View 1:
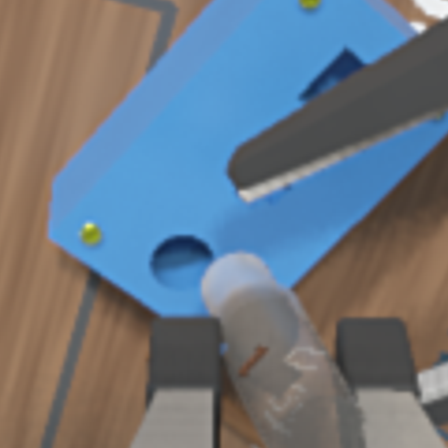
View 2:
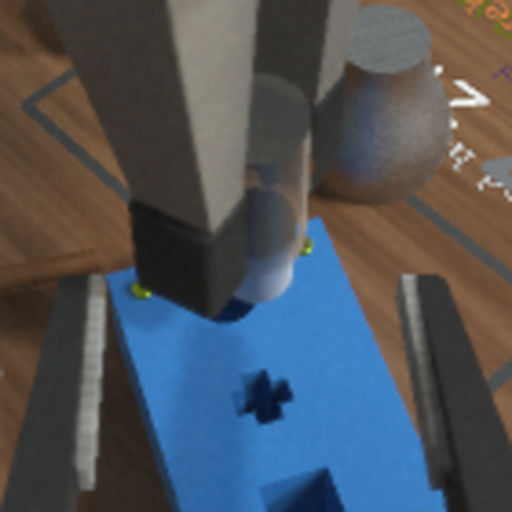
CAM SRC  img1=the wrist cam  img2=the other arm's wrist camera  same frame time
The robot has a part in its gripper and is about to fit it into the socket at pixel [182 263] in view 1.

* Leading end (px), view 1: (235, 283)
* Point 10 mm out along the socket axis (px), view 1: (185, 291)
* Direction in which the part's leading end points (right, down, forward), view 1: [-0.24, -0.39, 0.89]
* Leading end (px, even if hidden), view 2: (255, 270)
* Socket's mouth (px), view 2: (224, 295)
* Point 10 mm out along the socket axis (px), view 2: (223, 264)
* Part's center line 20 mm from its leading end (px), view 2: (256, 212)
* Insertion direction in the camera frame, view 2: [0.04, 0.53, 0.85]
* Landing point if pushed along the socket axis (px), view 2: (255, 352)
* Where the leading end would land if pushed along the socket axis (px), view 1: (222, 209)
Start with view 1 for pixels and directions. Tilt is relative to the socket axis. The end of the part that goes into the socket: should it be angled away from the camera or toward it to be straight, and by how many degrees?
Toward the camera, 4°
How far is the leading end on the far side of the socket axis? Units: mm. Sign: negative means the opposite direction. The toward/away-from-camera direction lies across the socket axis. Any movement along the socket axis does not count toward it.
-10
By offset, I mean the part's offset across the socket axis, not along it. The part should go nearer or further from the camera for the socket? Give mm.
Further, 10 mm.
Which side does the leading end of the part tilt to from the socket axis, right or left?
Left
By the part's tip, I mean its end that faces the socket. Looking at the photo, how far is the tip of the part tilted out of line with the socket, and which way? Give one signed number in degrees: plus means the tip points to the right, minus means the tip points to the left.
-9°
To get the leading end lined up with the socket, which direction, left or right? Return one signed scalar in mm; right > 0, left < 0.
-9
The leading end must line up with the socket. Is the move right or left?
Left
